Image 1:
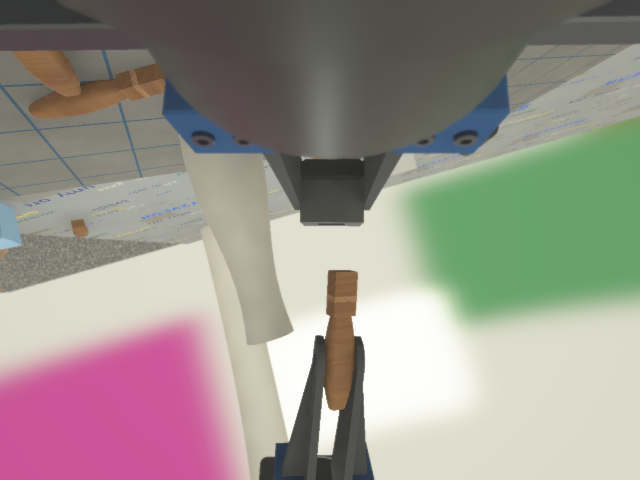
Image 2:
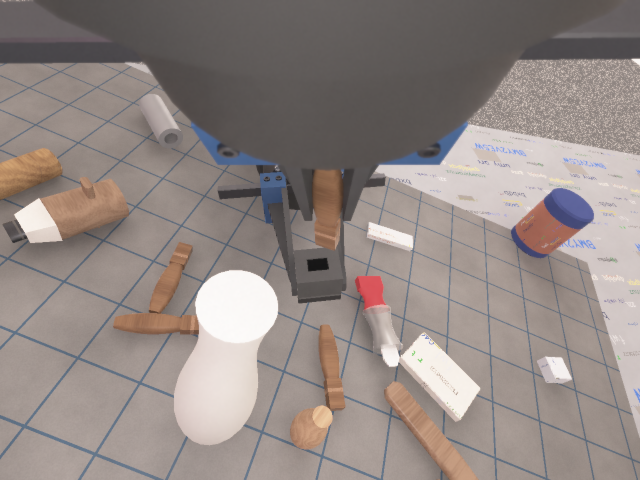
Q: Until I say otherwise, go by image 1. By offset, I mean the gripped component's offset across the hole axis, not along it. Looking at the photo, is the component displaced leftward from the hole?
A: No

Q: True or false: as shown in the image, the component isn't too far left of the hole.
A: True

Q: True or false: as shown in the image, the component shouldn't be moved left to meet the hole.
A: False

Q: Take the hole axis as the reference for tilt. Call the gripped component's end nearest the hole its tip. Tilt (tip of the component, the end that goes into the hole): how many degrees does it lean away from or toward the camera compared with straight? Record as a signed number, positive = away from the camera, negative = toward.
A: -3.4°

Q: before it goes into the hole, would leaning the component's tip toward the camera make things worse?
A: yes

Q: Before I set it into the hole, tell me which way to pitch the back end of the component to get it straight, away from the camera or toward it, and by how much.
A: Toward the camera by 3.4°

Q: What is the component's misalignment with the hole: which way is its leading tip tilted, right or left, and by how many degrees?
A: Right, 2.2 degrees

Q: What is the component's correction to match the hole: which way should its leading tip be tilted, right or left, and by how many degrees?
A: Left, 2.2 degrees

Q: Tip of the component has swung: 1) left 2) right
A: 2
